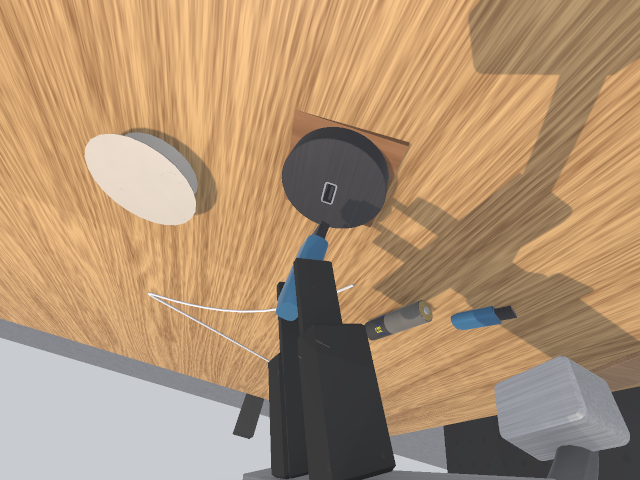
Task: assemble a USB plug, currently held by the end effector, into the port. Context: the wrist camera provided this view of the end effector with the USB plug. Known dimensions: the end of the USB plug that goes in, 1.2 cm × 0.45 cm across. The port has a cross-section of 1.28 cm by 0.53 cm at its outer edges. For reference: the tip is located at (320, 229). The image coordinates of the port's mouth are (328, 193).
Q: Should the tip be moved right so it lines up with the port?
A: no
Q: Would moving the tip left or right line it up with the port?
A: left
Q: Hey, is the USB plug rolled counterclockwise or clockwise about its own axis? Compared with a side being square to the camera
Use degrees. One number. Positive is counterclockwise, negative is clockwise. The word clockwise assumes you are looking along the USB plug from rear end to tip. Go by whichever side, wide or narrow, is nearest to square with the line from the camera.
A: -11
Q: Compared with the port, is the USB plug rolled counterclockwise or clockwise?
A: clockwise
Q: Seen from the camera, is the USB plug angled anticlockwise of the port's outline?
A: No
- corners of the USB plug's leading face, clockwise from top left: (321, 219), (330, 224), (319, 238), (311, 233)
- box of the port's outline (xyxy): [322, 183, 335, 203]
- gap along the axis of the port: 28.4 mm
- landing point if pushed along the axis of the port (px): (334, 195)
